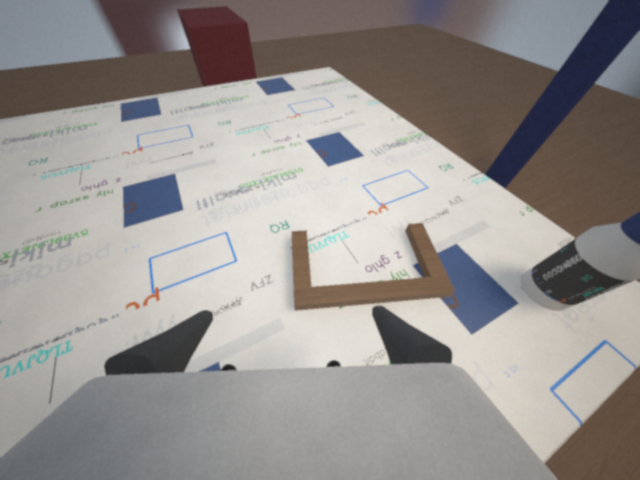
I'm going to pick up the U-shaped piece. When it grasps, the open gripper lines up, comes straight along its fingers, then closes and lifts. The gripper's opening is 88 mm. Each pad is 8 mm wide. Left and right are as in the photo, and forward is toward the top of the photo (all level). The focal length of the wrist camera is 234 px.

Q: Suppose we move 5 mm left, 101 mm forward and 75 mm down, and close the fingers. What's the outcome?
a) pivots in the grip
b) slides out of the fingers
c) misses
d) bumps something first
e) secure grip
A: e
